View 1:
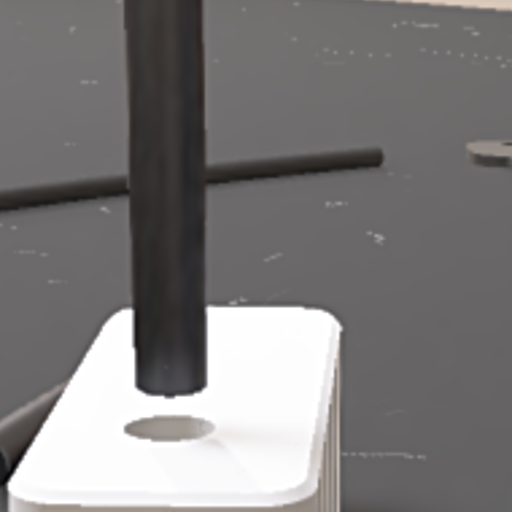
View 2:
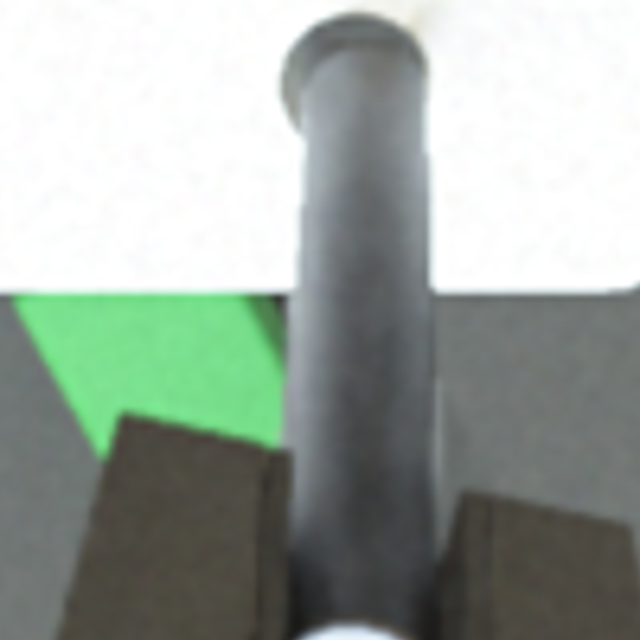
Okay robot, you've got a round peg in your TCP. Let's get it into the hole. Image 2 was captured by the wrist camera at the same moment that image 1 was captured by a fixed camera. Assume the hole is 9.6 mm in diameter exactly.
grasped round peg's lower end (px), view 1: (171, 388)
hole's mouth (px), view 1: (169, 427)
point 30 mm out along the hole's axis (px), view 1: (163, 134)
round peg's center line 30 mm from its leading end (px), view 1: (165, 90)
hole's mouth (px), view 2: (354, 86)
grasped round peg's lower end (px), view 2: (368, 105)
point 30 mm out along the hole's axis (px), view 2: (347, 283)
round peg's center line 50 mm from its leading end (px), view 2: (357, 477)
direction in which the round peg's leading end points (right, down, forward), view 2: [0.01, -0.46, 0.89]
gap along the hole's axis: 4 mm
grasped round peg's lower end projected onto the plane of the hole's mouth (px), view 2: (368, 80)
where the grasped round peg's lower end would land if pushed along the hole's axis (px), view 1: (172, 430)

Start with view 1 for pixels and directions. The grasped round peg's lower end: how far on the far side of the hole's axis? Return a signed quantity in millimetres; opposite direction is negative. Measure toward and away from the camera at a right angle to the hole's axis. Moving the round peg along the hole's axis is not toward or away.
-1

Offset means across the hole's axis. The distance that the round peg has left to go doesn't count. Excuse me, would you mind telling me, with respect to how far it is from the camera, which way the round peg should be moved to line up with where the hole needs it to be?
Farther from the camera

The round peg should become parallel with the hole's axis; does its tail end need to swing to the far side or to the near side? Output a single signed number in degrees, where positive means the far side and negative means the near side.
0
